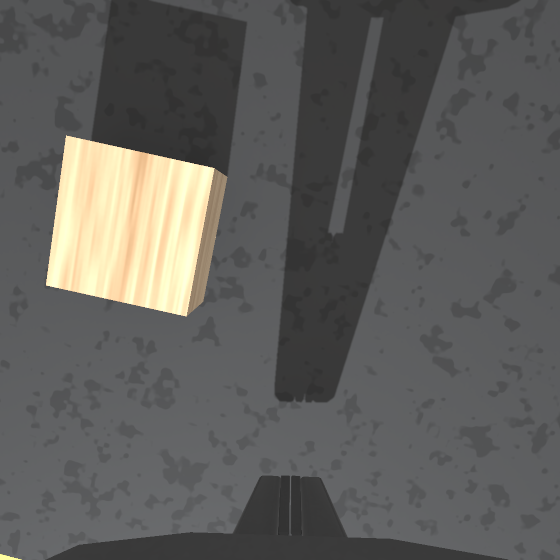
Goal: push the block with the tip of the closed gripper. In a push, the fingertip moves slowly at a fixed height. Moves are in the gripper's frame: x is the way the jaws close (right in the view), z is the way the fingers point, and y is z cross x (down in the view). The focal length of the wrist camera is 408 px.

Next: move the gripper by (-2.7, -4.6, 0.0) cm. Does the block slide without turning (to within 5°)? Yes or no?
Yes
